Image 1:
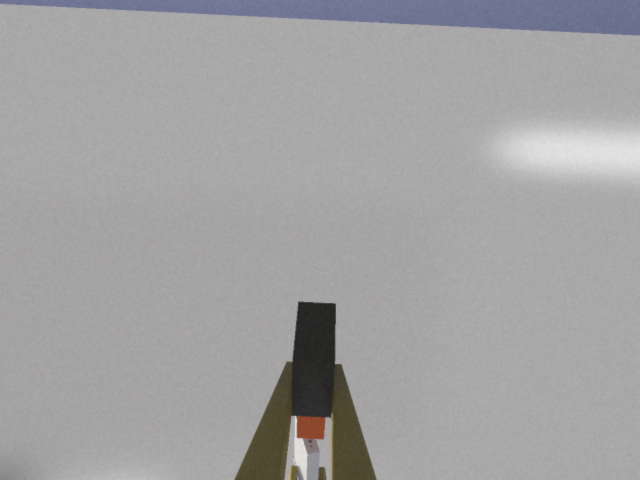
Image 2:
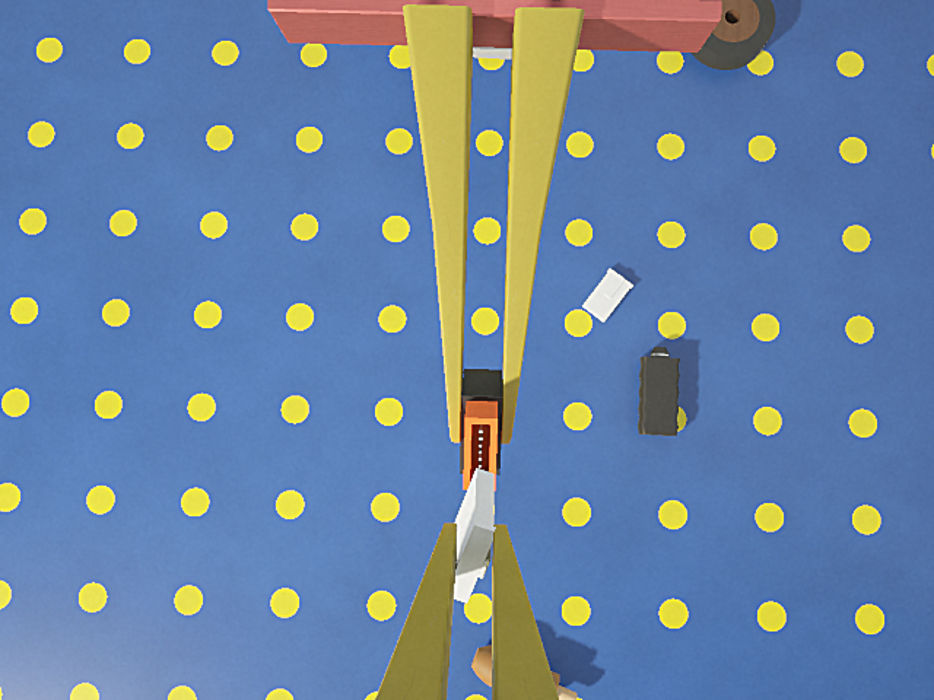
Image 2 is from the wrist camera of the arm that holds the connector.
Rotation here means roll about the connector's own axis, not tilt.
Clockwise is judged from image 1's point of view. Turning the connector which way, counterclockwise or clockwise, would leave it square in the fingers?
Clockwise
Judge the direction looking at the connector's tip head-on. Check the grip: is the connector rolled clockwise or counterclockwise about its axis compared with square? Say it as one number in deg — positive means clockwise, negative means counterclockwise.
-18
